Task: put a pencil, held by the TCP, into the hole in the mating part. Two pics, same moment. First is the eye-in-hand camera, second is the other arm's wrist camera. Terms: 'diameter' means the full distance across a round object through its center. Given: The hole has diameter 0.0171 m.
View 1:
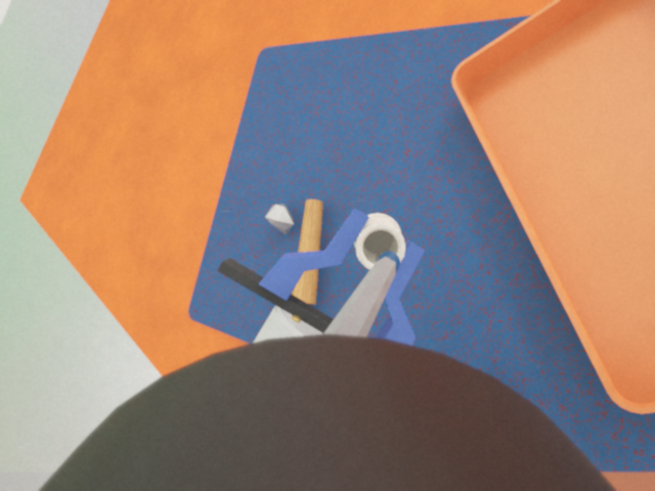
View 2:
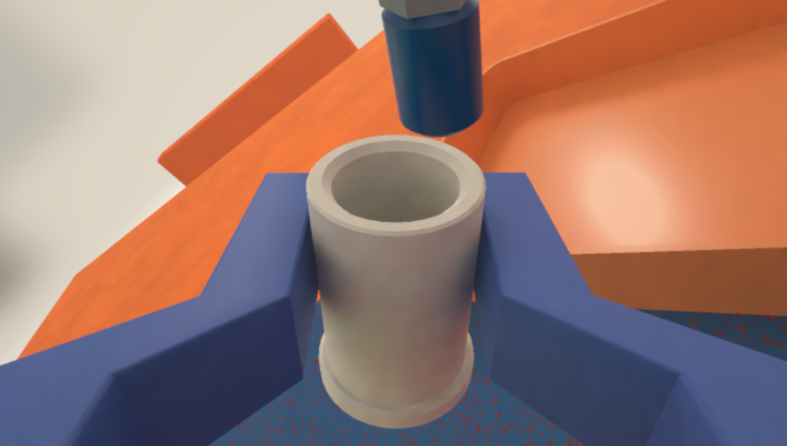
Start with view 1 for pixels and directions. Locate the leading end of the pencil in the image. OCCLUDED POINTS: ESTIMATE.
(389, 261)
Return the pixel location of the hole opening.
(380, 248)
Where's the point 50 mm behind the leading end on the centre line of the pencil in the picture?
(373, 289)
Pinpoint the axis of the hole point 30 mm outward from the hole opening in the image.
(384, 260)
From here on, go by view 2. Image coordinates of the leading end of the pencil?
(441, 117)
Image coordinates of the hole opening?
(395, 176)
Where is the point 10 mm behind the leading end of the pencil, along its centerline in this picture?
(432, 36)
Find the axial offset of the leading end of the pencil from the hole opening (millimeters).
9 mm
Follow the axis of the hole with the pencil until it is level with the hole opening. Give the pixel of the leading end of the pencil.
(438, 185)
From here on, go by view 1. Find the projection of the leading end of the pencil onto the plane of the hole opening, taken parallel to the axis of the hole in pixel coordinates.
(388, 257)
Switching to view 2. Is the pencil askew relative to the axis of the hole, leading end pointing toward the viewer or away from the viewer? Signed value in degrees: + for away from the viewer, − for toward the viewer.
6
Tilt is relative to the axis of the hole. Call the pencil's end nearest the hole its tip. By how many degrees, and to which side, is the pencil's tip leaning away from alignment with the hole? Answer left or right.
8 degrees, right
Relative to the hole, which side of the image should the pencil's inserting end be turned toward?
Left
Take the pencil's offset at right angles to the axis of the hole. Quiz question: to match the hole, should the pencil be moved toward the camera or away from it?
Away from it
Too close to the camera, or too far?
Too close.
